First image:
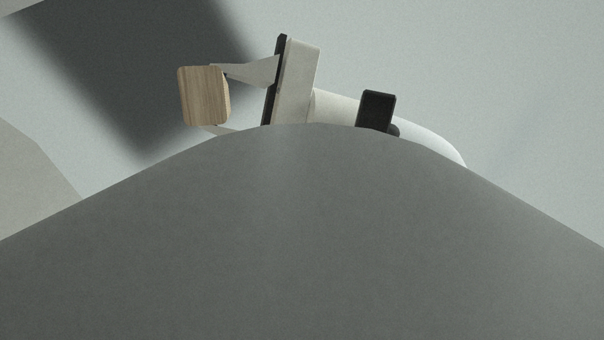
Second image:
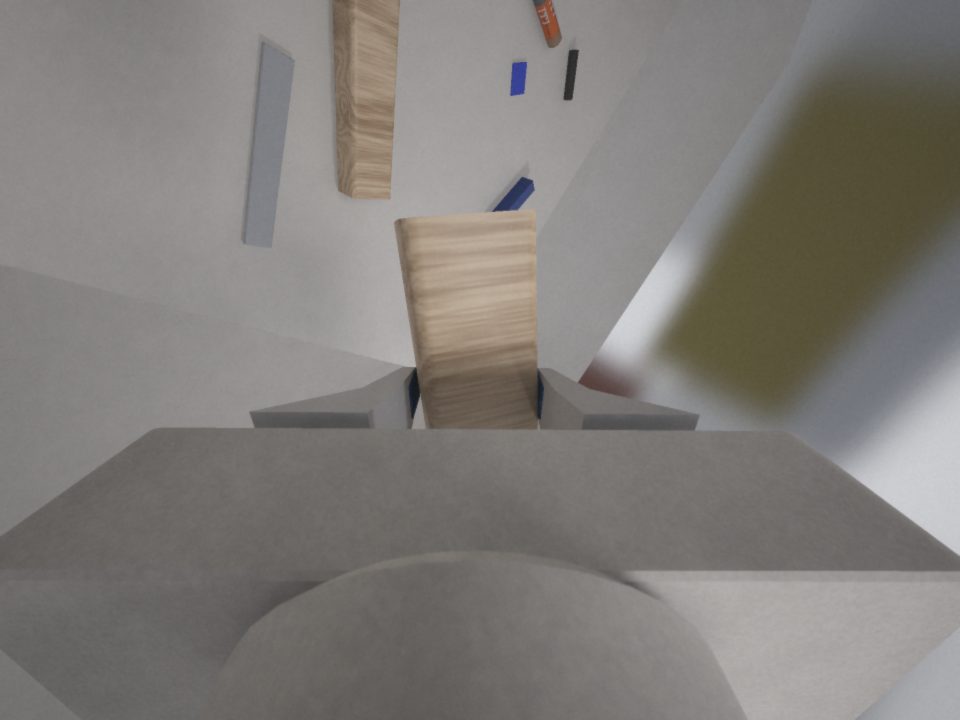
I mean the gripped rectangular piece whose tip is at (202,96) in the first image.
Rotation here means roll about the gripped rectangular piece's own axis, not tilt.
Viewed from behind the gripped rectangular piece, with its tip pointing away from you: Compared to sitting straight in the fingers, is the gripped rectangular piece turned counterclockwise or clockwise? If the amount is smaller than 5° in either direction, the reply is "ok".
Clockwise
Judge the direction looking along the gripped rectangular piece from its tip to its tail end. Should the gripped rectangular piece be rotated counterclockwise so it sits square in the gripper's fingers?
No
